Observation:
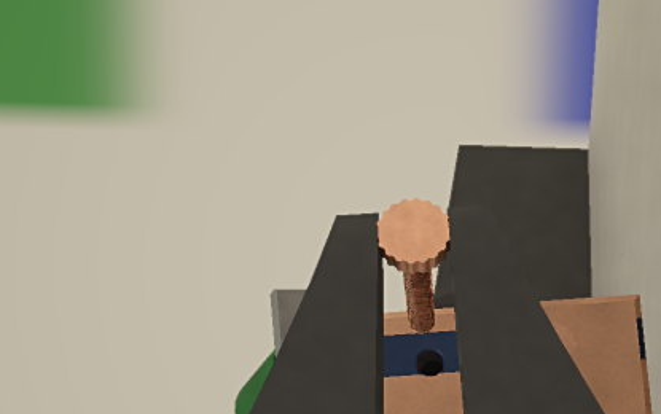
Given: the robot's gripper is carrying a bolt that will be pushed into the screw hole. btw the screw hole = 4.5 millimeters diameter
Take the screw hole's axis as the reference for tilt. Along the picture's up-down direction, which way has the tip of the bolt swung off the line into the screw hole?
Downward

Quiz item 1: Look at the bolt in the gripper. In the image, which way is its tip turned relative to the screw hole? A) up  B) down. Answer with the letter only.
B

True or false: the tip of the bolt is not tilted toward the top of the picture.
True

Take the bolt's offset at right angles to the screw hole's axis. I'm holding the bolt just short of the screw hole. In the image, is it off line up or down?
up

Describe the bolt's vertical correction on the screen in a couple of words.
Move it down

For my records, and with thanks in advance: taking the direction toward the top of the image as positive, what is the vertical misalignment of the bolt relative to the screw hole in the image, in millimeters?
+3.5 mm
